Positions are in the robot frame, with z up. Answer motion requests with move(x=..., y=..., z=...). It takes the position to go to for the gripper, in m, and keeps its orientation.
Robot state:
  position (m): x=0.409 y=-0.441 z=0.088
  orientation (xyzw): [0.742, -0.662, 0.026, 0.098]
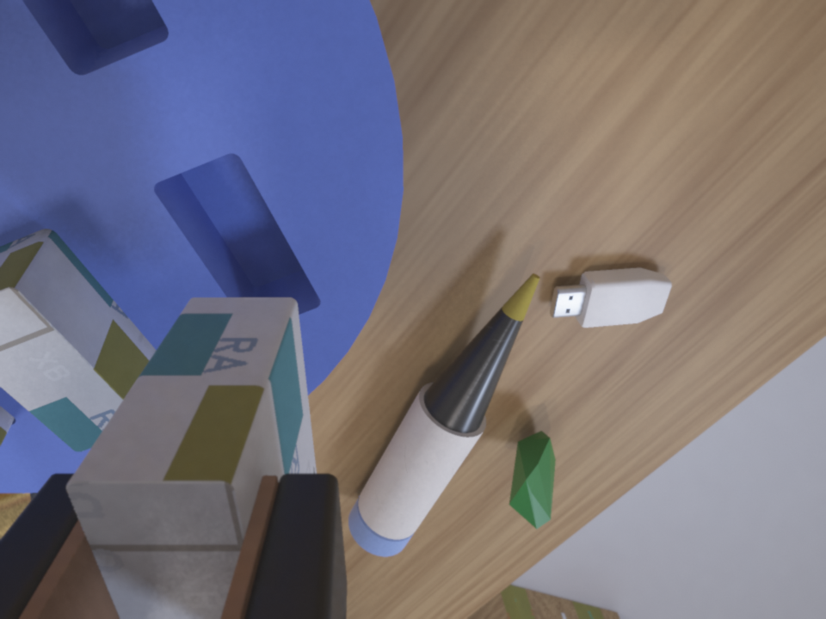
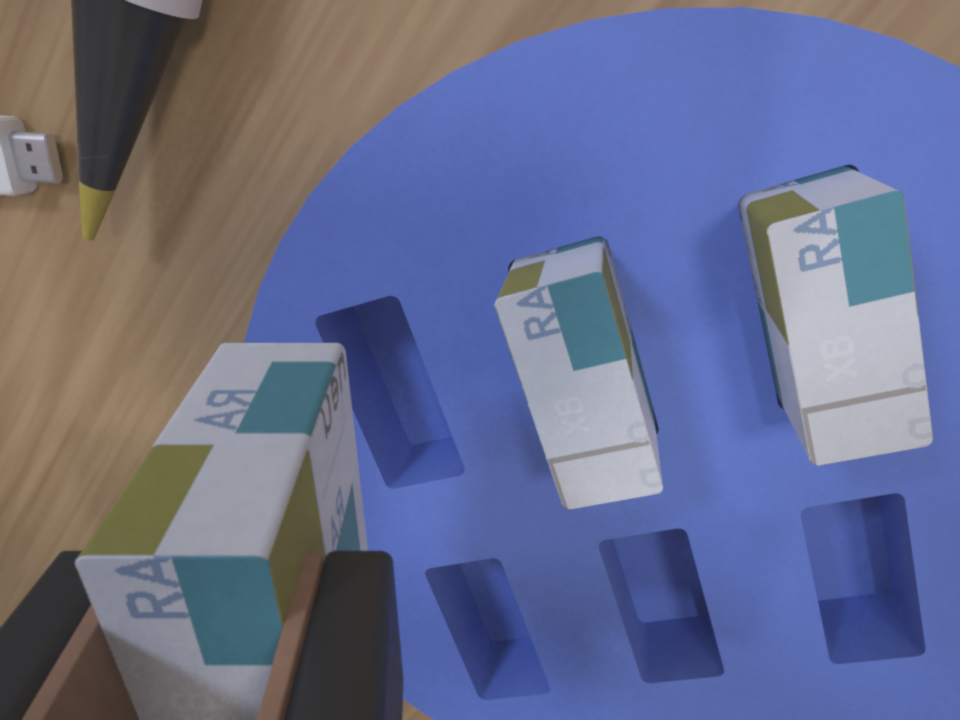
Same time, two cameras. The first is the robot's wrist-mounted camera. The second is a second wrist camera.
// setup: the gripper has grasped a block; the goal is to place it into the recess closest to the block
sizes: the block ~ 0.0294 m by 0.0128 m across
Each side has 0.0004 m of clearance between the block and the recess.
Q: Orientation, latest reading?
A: [0.742, -0.662, 0.026, 0.098]
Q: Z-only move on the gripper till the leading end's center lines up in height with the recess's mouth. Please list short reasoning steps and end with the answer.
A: Now at x=0.409 y=-0.441 z=0.088
Move by x=0.000 y=0.000 z=-0.027
x: 0.409 + 0.000 = 0.409
y: -0.441 + 0.000 = -0.441
z: 0.088 - 0.027 = 0.061
Answer: move(x=0.409, y=-0.441, z=0.061)
